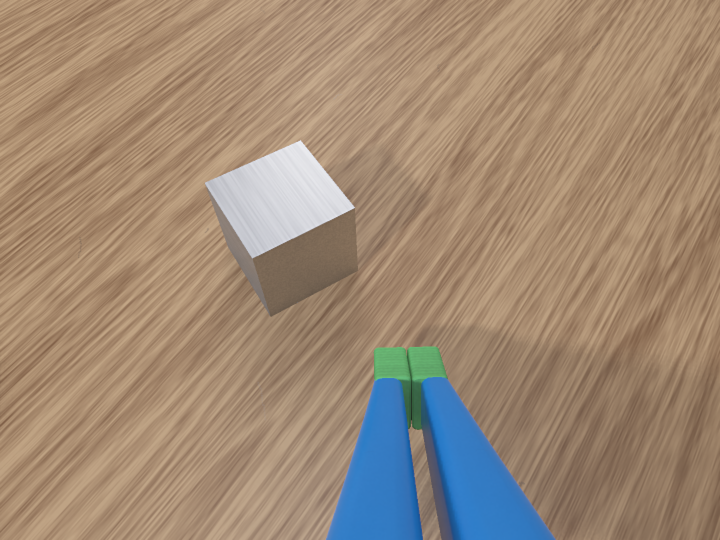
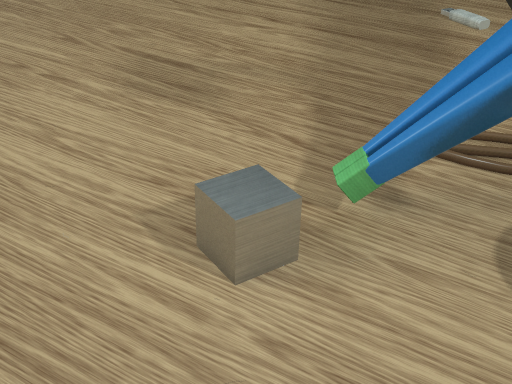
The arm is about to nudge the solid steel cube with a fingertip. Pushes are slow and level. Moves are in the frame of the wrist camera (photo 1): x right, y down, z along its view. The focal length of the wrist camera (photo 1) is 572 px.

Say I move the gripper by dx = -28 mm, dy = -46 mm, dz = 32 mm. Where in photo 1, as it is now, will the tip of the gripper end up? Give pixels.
(314, 214)

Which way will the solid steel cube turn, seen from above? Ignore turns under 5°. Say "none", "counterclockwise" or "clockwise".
counterclockwise

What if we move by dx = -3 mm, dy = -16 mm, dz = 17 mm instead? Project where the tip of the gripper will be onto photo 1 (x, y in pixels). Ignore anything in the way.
(391, 307)

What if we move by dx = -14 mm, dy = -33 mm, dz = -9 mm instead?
(354, 250)

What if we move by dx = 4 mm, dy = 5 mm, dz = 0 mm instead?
(419, 389)

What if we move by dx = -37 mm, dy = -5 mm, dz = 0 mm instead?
(272, 354)
